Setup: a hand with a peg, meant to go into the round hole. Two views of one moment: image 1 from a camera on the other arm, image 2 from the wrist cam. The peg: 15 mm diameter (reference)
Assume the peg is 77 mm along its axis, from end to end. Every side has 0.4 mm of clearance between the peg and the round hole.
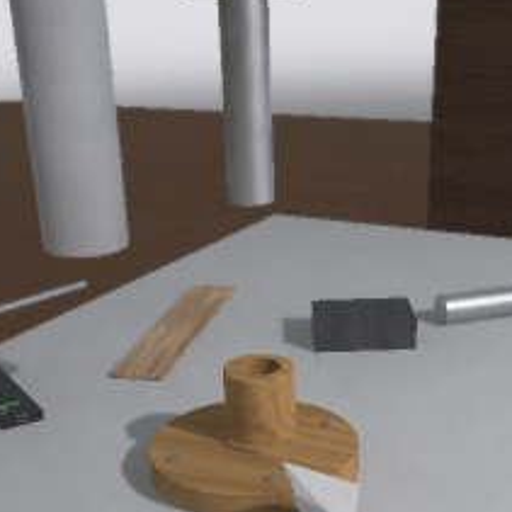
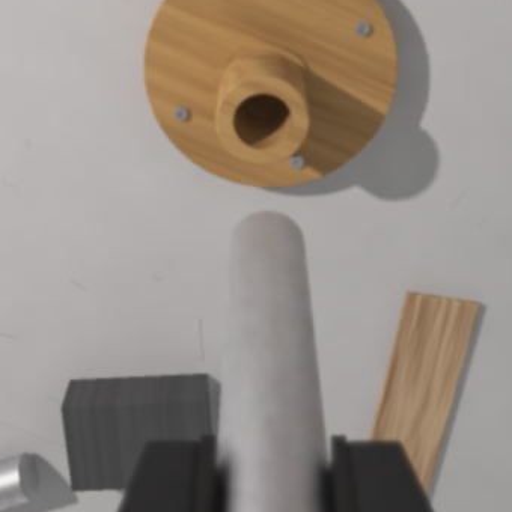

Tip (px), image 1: [251, 200]
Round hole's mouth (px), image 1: [258, 366]
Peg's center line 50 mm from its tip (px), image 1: [244, 30]
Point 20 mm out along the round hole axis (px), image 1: [256, 311]
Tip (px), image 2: [267, 244]
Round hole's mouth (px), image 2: [262, 121]
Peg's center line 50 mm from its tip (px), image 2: [271, 418]
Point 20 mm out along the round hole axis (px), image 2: [263, 151]
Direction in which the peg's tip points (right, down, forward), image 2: [0.00, -0.26, 0.97]
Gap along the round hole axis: 55.8 mm
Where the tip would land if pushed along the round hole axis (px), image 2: [264, 138]
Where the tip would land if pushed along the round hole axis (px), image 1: [258, 361]
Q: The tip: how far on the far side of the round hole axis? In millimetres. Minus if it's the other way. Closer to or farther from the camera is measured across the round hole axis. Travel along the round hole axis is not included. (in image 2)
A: 4.8
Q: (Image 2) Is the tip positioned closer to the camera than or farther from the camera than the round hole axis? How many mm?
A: Farther, 4.8 mm
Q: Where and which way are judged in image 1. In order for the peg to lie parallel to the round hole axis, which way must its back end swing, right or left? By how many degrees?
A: 0°
